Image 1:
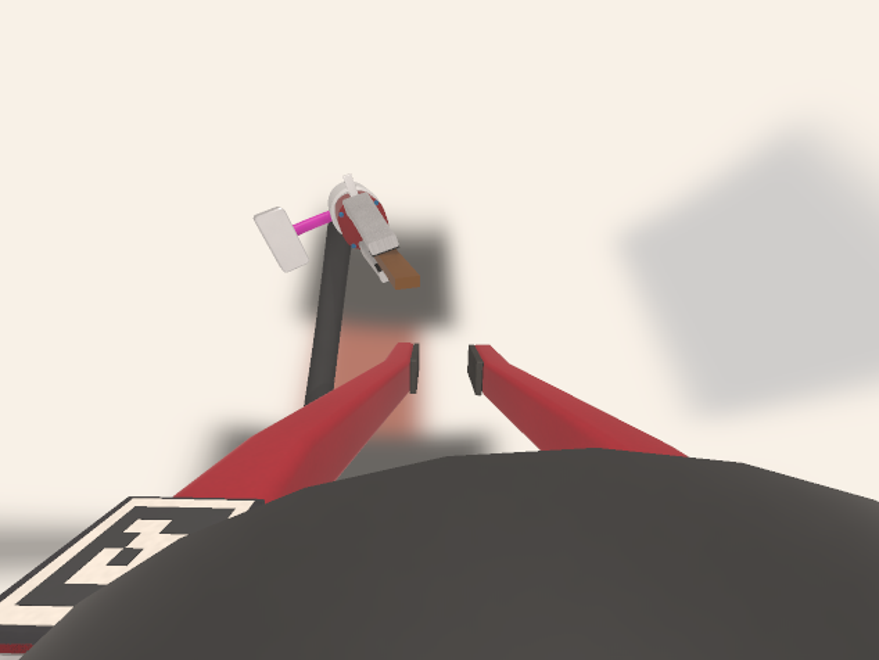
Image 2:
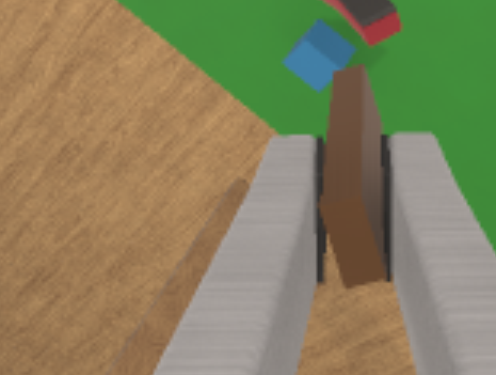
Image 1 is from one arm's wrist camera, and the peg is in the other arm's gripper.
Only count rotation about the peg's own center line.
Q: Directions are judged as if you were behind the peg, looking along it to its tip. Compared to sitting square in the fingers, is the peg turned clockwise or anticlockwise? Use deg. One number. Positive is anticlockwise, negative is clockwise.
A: 15
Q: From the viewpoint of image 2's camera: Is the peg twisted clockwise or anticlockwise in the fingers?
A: anticlockwise
